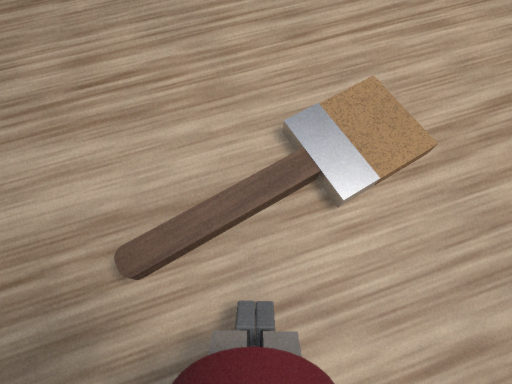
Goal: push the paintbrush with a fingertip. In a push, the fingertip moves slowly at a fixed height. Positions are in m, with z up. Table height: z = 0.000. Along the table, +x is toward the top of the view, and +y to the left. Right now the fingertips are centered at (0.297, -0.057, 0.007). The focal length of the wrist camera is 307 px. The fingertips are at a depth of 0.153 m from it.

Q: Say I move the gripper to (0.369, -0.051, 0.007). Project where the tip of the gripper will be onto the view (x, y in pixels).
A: (245, 184)

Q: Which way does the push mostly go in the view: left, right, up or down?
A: up

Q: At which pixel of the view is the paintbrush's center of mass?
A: (310, 163)

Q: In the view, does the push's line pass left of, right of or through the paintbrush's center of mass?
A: Left of it

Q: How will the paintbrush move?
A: It slides, and turns clockwise by about 15° (seen from above).
